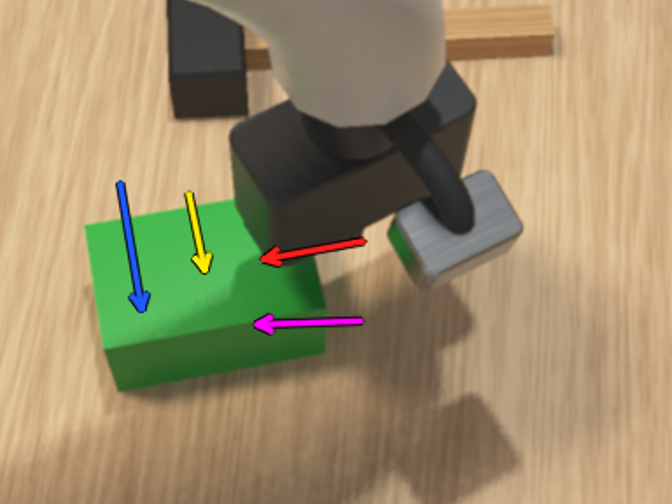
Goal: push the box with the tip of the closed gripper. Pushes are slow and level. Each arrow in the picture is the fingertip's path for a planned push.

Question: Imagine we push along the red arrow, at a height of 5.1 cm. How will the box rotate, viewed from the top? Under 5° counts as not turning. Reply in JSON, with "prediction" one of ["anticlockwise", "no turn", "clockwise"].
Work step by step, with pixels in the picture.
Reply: The push goes from [362, 241] to [264, 259].
In the picture, it goes mostly left.
The center of mass is at [207, 290]. Projected to the push's height, it's at [204, 272].
The push's line passes through the center of mass.
Pushing left, through the center of mass, slides it with almost no turn.
Answer: {"prediction": "no turn"}
